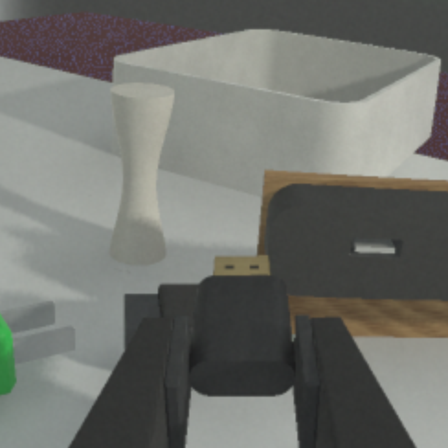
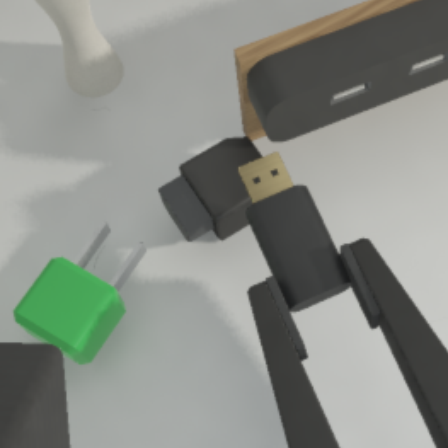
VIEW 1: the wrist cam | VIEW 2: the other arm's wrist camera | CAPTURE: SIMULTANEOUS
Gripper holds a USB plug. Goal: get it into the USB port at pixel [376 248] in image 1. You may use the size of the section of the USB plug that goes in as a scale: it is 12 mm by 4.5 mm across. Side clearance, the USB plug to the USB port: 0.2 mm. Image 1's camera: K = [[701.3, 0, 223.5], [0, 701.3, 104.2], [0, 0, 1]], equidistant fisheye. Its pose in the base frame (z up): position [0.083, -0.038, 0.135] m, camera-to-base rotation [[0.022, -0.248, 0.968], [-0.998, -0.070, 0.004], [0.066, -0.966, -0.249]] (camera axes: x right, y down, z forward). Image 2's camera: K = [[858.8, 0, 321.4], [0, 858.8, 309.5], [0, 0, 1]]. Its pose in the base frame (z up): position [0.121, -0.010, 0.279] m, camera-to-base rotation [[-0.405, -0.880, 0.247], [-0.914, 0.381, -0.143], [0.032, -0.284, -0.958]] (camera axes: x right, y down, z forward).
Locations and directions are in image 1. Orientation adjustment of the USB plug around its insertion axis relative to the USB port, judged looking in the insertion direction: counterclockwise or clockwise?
clockwise
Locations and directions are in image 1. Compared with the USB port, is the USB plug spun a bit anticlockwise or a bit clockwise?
anticlockwise
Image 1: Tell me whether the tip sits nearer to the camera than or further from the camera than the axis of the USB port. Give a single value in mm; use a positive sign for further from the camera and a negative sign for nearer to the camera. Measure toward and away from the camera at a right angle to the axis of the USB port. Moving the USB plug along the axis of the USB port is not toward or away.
-7.8
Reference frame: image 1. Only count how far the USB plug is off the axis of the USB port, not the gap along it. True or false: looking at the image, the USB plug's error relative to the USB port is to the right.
False
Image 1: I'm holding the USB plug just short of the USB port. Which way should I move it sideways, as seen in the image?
Right.
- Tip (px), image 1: (241, 264)
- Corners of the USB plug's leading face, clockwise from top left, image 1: (214, 255), (269, 255), (268, 272), (214, 273)
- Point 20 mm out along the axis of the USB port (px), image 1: (393, 289)
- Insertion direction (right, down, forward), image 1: [0.02, -0.25, 0.97]
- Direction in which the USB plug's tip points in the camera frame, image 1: [0.02, -0.25, 0.97]
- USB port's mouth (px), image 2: (350, 93)
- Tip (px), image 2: (258, 162)
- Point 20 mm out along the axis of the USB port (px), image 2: (380, 152)
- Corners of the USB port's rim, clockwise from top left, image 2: (331, 96), (371, 81), (369, 90), (330, 105)
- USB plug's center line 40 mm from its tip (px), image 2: (317, 289)
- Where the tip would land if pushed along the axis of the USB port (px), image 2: (246, 135)
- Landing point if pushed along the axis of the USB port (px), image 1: (241, 246)
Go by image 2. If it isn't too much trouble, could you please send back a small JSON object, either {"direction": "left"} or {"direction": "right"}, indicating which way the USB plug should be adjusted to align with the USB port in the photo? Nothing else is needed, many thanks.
{"direction": "right"}
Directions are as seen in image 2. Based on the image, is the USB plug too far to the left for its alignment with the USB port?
Yes
